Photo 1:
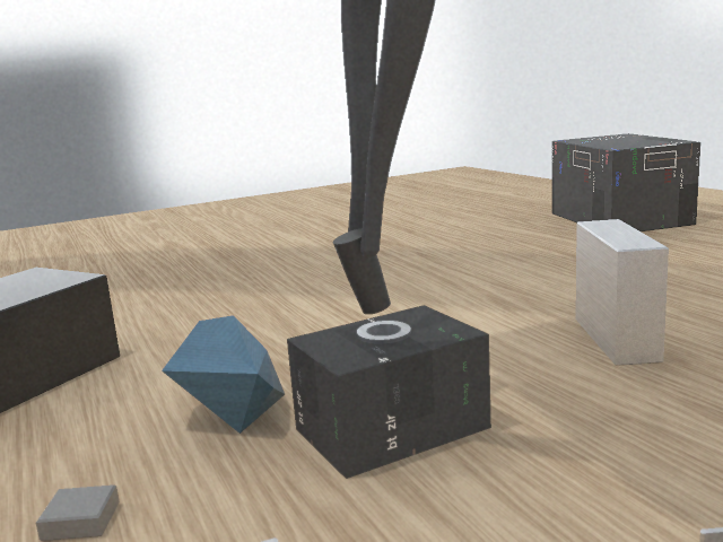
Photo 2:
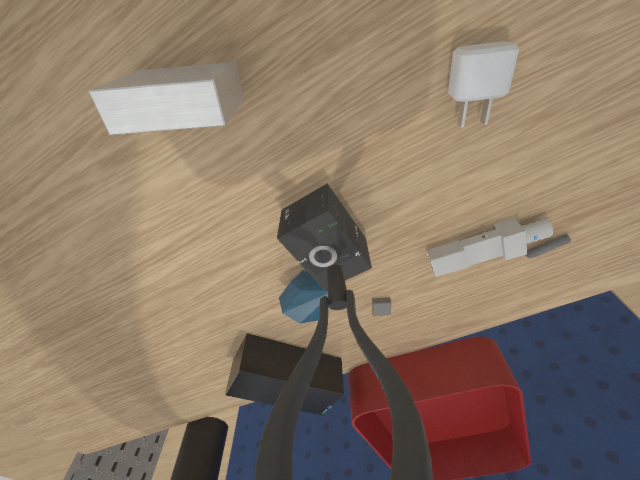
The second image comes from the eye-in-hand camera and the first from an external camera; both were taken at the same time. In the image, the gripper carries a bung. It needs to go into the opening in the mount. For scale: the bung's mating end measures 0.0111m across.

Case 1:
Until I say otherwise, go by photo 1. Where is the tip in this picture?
(376, 307)
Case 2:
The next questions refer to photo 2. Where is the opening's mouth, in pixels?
(323, 256)
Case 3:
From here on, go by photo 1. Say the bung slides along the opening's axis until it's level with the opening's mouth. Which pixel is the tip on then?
(378, 337)
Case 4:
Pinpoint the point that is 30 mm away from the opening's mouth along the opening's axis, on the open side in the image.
(377, 241)
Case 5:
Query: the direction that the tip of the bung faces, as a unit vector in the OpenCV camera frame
[0.33, 0.89, 0.31]
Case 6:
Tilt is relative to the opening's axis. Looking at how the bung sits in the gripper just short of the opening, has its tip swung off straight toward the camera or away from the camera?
Its tip has swung 3° away from the camera.
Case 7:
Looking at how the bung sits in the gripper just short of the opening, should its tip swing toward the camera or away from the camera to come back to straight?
Its tip should swing 3° toward the camera.
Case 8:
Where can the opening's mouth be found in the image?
(383, 329)
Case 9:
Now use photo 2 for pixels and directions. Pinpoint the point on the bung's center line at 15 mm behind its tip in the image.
(337, 290)
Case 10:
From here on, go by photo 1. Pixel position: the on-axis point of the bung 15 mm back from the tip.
(361, 265)
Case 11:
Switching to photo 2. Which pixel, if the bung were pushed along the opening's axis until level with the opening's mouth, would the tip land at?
(333, 258)
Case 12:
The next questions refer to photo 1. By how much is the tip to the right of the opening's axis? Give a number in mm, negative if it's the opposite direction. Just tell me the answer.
-2
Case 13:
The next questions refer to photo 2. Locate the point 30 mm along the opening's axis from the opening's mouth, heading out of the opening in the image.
(323, 291)
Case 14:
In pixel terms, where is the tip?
(334, 268)
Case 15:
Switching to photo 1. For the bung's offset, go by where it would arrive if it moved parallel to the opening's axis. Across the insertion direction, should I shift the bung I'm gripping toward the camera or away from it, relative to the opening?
I should shift it away from the camera.
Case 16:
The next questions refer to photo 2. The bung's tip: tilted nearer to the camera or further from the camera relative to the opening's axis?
Nearer
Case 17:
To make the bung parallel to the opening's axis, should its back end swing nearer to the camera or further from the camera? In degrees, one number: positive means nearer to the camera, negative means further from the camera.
15
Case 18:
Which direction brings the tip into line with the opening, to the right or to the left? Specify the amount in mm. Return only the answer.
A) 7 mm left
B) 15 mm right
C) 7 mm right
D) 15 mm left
A
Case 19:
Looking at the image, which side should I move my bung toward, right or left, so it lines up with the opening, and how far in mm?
Left, 7 mm
